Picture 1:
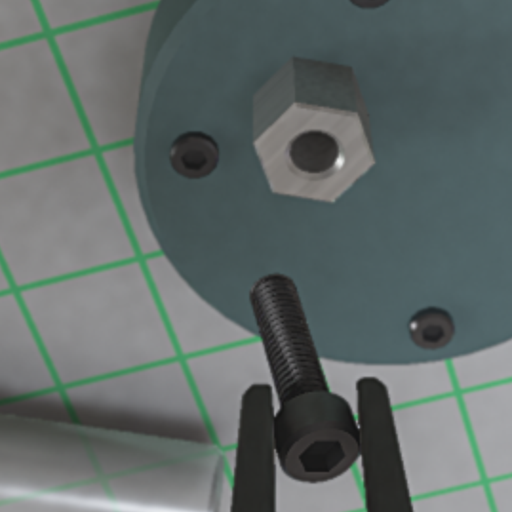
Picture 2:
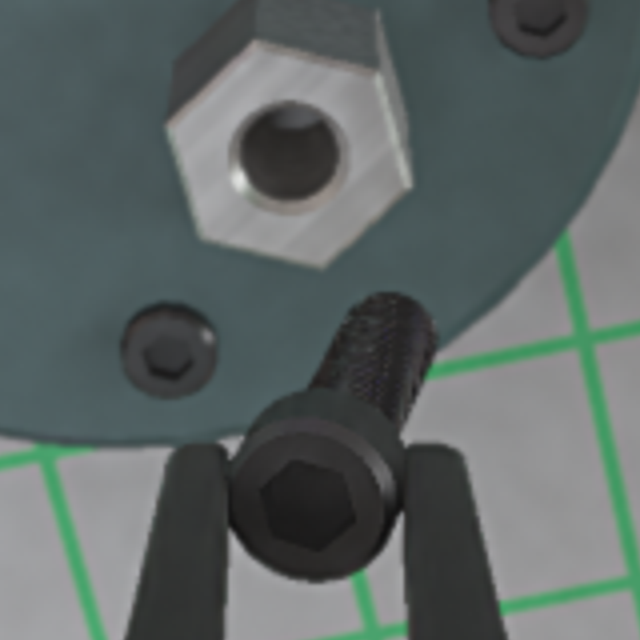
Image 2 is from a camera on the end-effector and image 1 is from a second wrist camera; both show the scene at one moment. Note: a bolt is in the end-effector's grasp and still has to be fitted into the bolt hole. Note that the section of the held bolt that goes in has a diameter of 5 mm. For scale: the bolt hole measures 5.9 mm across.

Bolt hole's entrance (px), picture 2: (289, 158)

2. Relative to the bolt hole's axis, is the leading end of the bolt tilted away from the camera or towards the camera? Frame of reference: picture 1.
Towards

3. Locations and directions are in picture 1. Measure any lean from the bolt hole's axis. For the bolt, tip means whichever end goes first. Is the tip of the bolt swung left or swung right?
It's swung left.

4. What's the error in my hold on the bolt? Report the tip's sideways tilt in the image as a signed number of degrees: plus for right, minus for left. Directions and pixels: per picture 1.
-10°
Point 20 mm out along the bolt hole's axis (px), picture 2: (286, 296)
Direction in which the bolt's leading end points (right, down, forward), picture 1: [-0.22, -0.51, 0.83]

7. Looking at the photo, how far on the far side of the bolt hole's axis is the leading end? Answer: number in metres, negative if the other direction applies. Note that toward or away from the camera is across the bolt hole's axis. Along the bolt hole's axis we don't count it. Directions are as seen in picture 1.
0.0001
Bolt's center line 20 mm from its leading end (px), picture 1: (315, 434)
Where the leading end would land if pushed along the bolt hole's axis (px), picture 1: (269, 158)
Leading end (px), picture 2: (390, 336)
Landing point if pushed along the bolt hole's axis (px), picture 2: (381, 157)
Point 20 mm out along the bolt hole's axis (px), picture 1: (321, 257)

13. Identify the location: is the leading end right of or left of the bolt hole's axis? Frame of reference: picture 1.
Left

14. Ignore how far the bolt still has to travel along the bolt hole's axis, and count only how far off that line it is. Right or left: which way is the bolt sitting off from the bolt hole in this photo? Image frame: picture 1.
left
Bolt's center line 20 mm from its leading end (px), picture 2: (318, 483)
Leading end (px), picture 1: (272, 290)
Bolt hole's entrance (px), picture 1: (314, 155)
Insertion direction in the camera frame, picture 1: [-0.04, -0.46, 0.89]

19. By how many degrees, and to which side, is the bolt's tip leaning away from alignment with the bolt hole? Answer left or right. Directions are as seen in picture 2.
10 degrees, right

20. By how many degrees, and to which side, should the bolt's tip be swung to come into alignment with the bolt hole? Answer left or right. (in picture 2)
10 degrees, left
